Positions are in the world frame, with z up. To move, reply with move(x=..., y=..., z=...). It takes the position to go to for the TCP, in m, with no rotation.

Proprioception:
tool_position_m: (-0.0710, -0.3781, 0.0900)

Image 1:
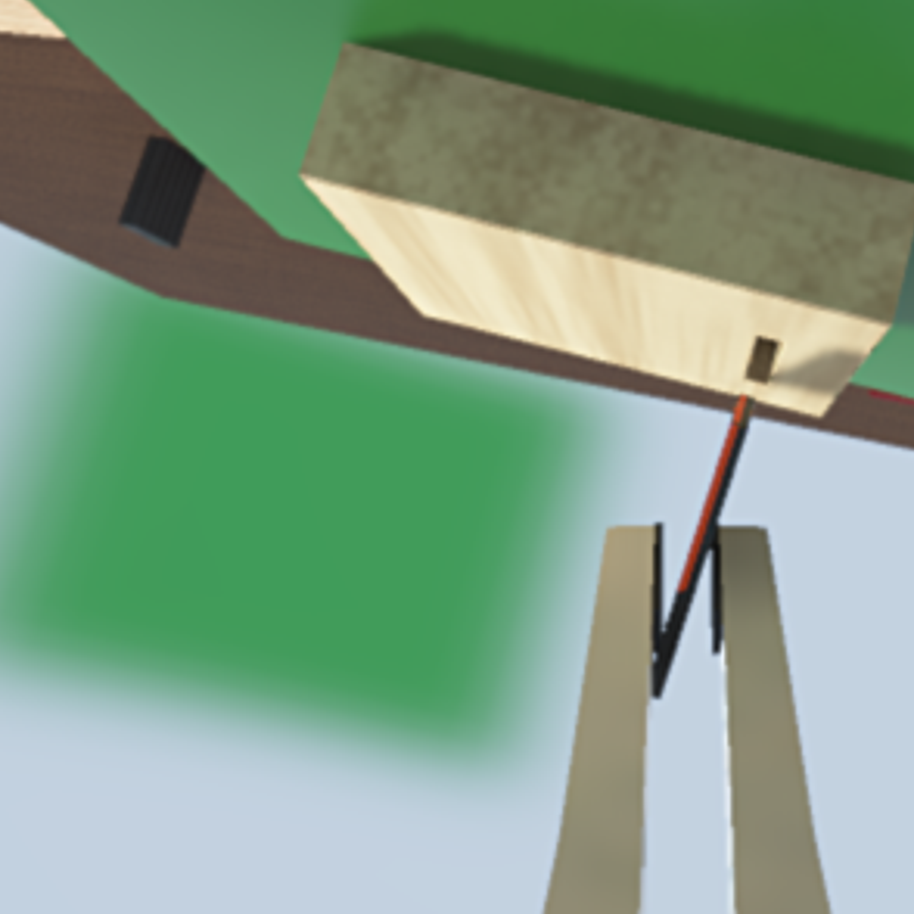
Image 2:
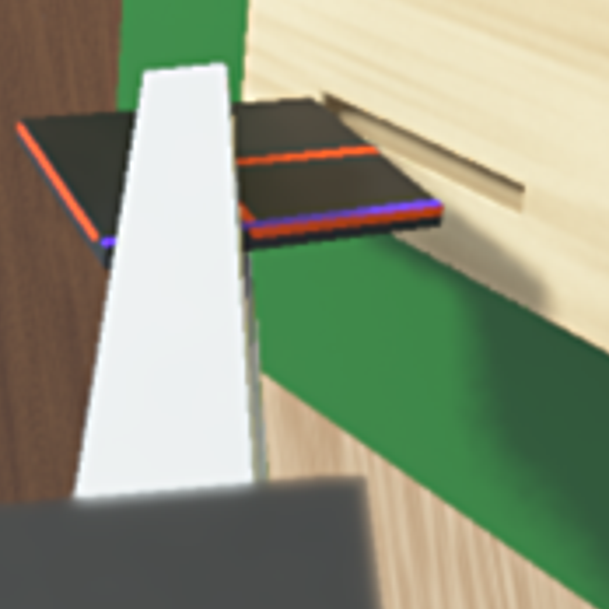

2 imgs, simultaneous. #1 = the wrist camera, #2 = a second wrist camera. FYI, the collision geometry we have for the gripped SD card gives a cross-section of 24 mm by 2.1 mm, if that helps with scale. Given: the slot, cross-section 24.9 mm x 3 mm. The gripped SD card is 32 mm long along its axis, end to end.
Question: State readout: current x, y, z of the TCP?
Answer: (-0.0710, -0.3781, 0.0900)

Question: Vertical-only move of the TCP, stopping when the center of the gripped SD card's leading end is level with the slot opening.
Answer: move(x=-0.0710, y=-0.3781, z=0.0843)

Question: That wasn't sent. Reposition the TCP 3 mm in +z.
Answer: move(x=-0.0710, y=-0.3781, z=0.0930)
